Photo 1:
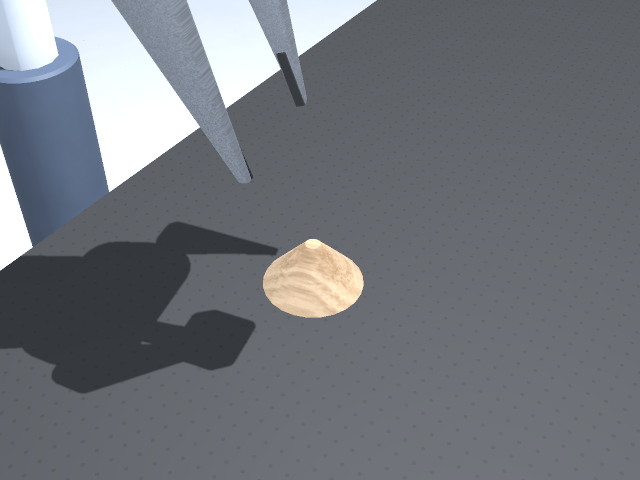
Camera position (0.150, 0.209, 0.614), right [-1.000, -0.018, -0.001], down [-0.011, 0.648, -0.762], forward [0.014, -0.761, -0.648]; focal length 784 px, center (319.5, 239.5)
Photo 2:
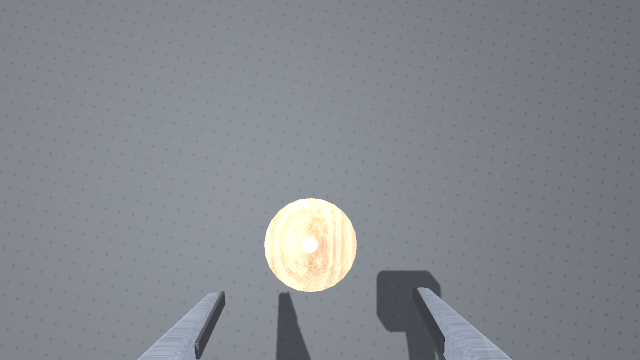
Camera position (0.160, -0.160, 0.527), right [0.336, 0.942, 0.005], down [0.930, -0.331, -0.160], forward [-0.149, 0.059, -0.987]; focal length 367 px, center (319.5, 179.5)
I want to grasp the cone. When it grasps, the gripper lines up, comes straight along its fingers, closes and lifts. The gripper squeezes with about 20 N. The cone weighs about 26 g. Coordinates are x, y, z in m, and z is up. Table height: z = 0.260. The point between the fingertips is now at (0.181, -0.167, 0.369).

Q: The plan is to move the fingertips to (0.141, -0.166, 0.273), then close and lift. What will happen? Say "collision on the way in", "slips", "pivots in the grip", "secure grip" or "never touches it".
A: slips
